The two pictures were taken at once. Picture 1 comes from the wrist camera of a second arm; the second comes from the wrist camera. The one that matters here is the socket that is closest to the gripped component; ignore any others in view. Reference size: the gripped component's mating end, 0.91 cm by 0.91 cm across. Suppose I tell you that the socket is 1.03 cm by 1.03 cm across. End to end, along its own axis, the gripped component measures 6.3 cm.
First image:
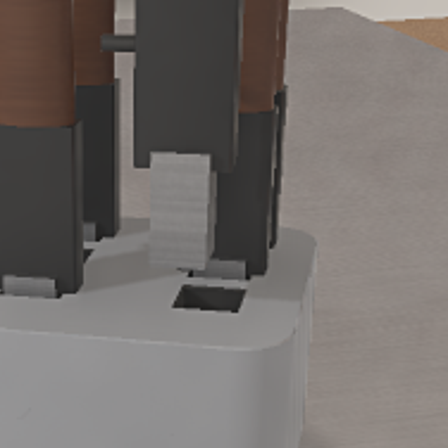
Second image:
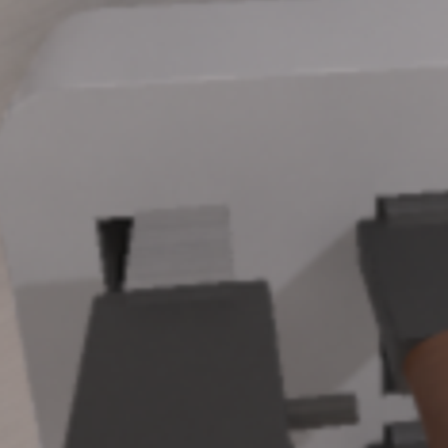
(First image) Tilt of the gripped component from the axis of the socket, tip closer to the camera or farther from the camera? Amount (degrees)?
0.0 degrees
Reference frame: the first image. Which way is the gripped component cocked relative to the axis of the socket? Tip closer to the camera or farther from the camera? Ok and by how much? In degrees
0.0 degrees
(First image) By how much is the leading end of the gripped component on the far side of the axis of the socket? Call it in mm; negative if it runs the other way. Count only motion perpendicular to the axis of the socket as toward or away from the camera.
-4.3
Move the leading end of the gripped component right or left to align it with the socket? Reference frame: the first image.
right
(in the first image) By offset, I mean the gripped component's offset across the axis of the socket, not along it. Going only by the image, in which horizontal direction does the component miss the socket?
Leftward
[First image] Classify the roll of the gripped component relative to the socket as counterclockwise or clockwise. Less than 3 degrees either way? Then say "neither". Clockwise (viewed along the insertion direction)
neither
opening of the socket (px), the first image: (209, 298)
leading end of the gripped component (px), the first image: (181, 259)
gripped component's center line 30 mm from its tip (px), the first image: (187, 68)
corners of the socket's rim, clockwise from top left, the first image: (184, 285), (244, 289), (236, 311), (174, 307)
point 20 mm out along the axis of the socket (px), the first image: (214, 180)
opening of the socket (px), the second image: (153, 260)
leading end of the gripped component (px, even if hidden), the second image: (186, 246)
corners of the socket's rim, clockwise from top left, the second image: (98, 221), (196, 213), (205, 298), (110, 306)
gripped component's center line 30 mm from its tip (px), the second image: (182, 402)
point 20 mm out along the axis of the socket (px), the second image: (145, 349)
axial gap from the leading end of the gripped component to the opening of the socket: 8.3 mm
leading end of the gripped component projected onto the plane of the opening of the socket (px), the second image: (187, 216)
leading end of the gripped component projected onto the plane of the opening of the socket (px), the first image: (180, 307)
